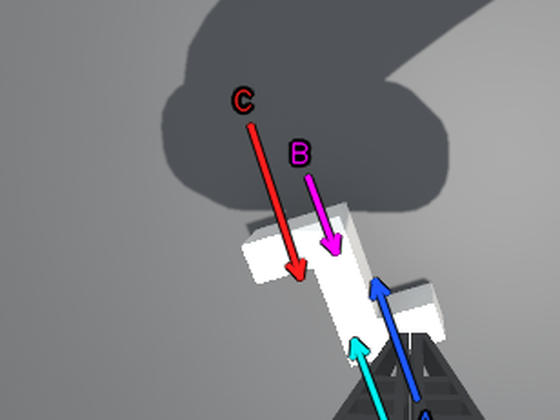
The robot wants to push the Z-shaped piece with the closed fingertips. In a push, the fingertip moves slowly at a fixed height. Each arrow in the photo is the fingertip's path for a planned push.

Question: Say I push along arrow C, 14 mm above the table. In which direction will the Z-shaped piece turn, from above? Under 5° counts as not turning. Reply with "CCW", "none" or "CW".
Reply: CCW
